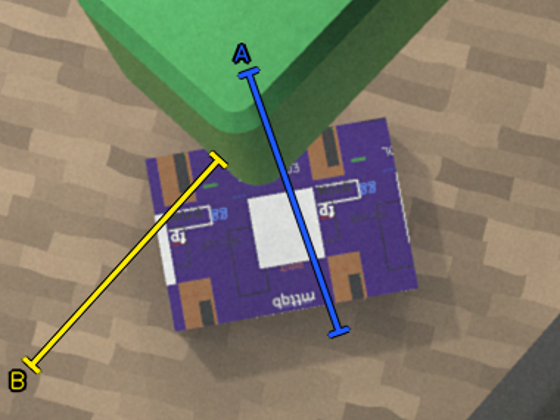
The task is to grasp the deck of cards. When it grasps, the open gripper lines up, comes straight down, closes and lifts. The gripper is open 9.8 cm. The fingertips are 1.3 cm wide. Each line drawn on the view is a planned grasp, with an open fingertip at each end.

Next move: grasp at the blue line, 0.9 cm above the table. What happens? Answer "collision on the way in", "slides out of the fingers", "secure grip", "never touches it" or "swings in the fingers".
secure grip
